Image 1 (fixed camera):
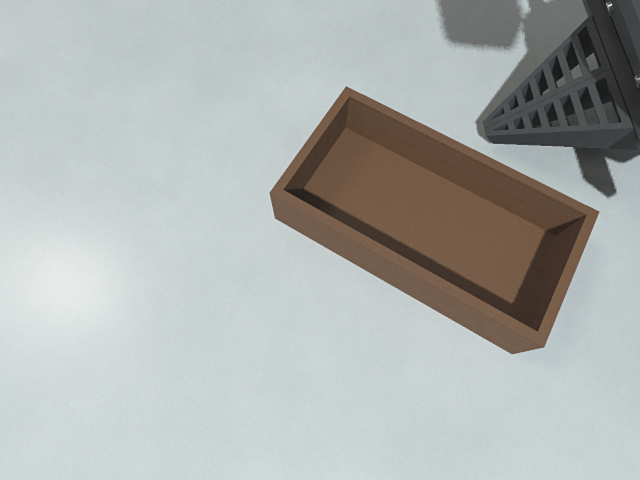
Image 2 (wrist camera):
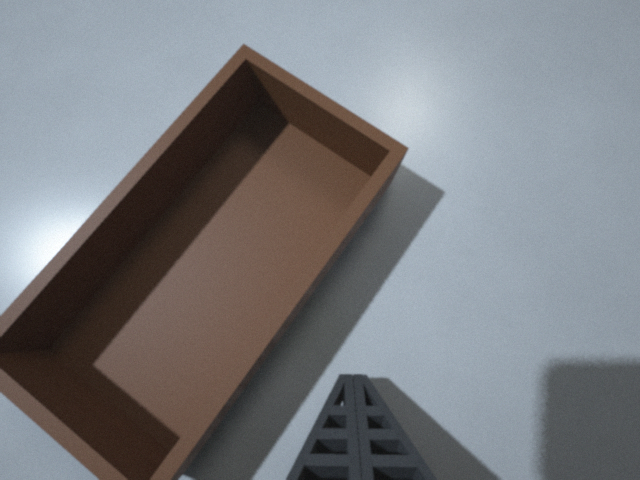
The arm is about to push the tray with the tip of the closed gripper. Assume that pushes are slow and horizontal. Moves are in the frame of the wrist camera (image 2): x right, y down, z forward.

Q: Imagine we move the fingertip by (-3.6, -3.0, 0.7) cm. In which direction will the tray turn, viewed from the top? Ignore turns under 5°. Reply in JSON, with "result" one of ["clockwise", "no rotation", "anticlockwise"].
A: {"result": "no rotation"}

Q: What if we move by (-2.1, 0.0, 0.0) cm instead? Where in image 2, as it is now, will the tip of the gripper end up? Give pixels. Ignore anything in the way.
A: (281, 383)

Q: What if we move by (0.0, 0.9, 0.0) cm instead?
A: (352, 413)
